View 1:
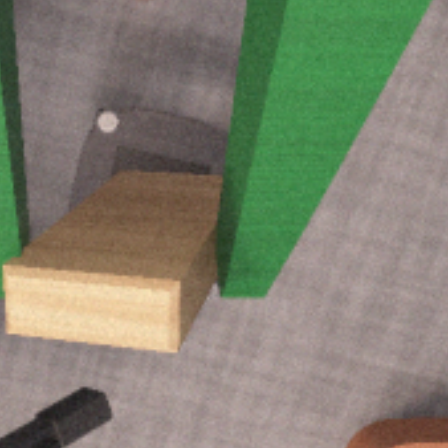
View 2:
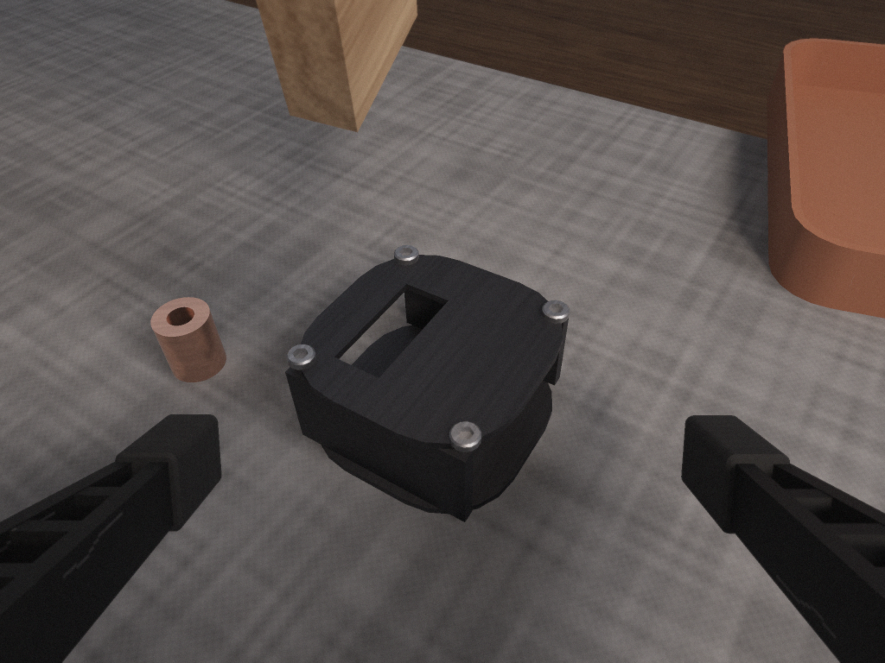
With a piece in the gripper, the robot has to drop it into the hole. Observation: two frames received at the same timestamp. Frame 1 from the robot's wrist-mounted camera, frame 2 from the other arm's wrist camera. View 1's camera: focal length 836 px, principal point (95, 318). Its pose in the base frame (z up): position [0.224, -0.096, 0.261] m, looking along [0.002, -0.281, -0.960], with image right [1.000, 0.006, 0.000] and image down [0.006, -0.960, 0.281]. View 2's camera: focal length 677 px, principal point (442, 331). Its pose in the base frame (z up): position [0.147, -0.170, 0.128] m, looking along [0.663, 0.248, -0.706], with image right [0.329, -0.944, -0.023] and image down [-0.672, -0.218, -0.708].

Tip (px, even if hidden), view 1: (182, 197)
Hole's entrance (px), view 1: (159, 175)
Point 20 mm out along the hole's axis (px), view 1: (165, 185)
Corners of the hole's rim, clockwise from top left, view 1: (117, 144), (211, 166), (201, 206), (108, 185)
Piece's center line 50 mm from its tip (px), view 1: (117, 275)
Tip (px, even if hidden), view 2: (357, 69)
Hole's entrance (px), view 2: (393, 327)
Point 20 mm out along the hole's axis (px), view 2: (386, 255)
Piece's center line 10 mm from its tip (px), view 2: (348, 14)
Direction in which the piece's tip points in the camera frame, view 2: [0.01, 0.44, 0.90]
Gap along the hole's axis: 56.9 mm
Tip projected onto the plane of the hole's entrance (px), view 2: (386, 323)
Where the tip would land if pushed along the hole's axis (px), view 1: (162, 168)
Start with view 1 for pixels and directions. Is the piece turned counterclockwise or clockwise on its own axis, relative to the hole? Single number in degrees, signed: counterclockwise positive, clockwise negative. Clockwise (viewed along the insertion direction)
13
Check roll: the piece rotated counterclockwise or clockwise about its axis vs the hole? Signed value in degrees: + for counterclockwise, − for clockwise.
13
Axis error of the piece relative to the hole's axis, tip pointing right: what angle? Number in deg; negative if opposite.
18
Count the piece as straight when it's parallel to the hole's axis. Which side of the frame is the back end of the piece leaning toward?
Left
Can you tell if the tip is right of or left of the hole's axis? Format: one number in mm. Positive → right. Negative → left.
0.6
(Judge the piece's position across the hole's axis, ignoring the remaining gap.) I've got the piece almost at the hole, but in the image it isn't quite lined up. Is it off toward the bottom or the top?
top
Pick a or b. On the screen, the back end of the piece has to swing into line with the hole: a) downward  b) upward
b
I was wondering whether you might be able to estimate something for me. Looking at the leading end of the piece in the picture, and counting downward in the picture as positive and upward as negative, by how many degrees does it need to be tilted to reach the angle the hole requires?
+6°
